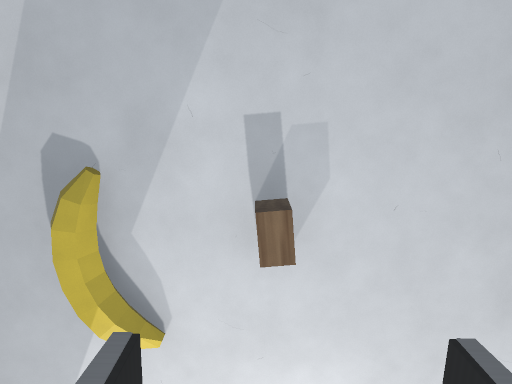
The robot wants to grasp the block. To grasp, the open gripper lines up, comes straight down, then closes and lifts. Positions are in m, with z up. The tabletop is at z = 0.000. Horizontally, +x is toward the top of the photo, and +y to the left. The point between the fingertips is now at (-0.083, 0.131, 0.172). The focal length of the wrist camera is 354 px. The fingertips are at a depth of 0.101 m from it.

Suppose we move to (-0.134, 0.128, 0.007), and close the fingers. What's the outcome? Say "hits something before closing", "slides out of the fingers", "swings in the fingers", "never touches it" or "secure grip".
never touches it
